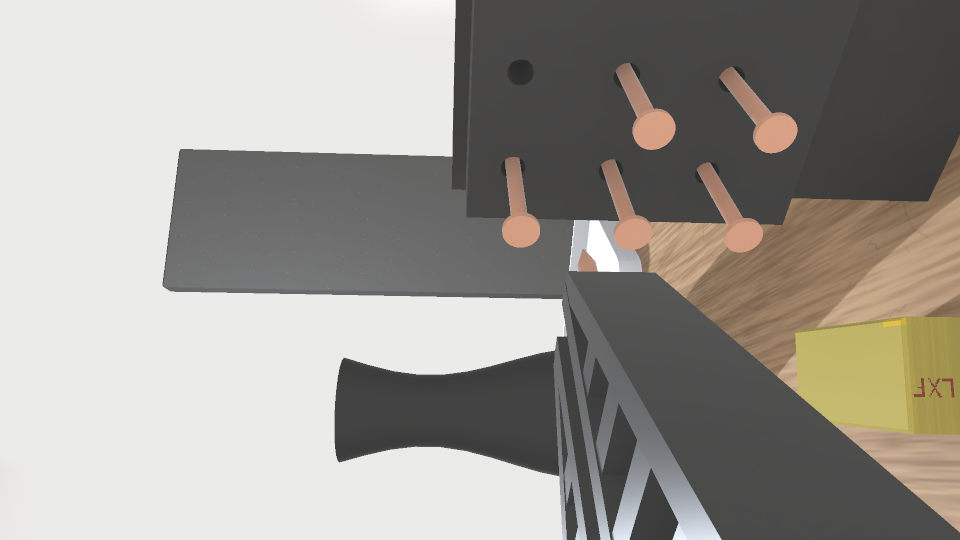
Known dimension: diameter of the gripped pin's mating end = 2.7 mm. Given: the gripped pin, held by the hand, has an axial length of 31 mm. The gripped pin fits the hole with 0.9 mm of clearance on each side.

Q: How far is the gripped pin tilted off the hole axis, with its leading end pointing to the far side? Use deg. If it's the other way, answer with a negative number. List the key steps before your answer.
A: Leading end at [583, 250]
10 mm back along its center line: [592, 289]
If it were straight, that would be at [593, 292]
The difference has a component of 2.5 px to the near side
At about 5.7 px/mm, that's 2.5 / 5.7 = 0.4 mm
Its rear end leans asin(0.4 / 10) = 2° that way, so its leading end points to the far side
Answer: +2
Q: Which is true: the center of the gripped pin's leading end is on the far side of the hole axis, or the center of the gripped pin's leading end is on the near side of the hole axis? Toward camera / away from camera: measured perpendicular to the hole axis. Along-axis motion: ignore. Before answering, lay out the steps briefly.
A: Leading end at [583, 250], hole at [520, 72]
Gap along the axis ≈ 27.3 mm
Pushed straight in, it lands at [562, 162]
Its miss has a component of 97.5 px to the far side
Scale that way ≈ 5.37 px/mm
Offset = 97.5 / 5.37 = 18.2 mm
Answer: Far side
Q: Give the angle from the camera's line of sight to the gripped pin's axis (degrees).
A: 33°
